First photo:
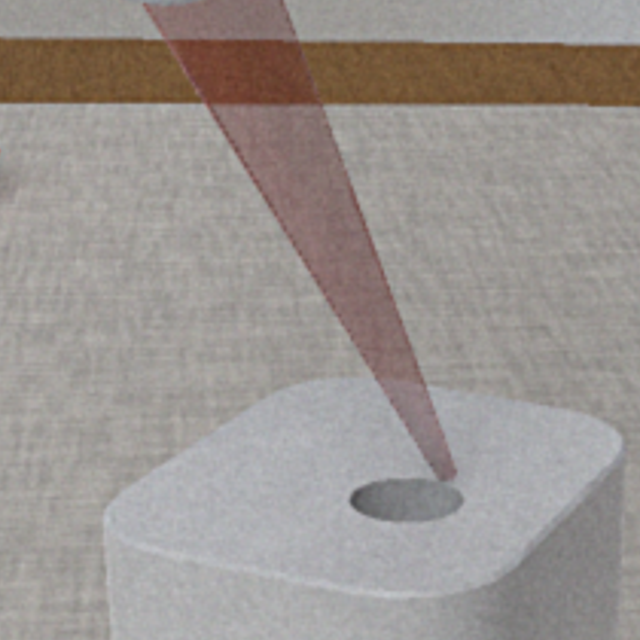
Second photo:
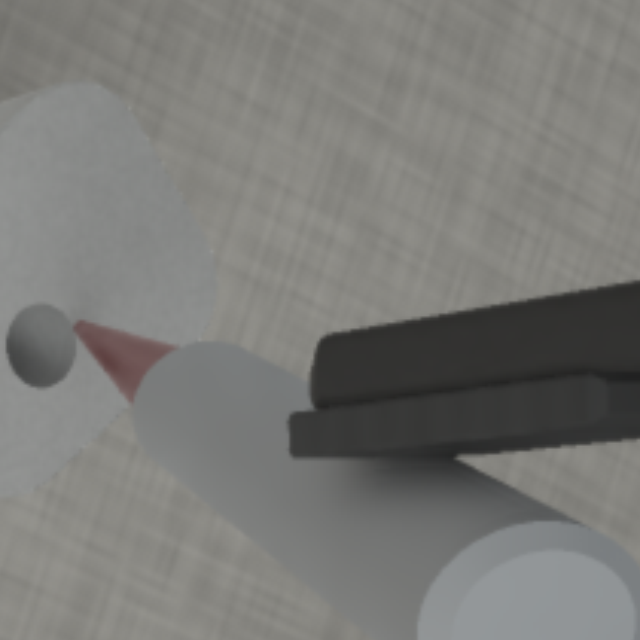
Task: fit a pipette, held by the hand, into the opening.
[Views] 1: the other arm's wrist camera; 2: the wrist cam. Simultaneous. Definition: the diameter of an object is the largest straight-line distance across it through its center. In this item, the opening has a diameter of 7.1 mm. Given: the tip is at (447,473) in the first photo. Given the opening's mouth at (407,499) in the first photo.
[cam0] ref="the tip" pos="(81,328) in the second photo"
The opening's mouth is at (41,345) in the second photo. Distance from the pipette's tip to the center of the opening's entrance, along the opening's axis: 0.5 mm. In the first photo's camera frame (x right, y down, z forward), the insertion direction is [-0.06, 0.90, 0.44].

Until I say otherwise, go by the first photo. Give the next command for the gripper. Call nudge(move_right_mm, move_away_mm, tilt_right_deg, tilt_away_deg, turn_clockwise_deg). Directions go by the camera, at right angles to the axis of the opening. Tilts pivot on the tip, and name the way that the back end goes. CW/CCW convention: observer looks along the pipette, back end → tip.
nudge(-2.5, -3.0, 18, 27, 0)
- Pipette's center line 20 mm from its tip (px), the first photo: (337,249)
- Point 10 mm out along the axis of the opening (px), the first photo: (406,345)
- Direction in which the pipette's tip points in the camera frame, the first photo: [0.21, 0.57, 0.80]
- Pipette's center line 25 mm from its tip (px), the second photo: (149,372)
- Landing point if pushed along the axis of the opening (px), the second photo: (77,328)
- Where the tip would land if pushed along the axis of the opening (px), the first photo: (446,481)
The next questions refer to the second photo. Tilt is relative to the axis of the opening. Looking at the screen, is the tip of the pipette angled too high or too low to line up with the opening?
Too high
